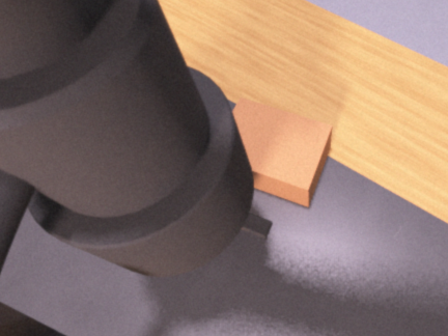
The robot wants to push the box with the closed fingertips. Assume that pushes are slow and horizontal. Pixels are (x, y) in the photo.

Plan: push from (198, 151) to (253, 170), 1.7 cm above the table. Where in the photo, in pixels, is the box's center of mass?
(273, 151)

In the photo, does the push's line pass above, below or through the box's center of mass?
Below it

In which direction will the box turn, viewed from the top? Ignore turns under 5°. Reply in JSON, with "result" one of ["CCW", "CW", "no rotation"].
{"result": "CCW"}
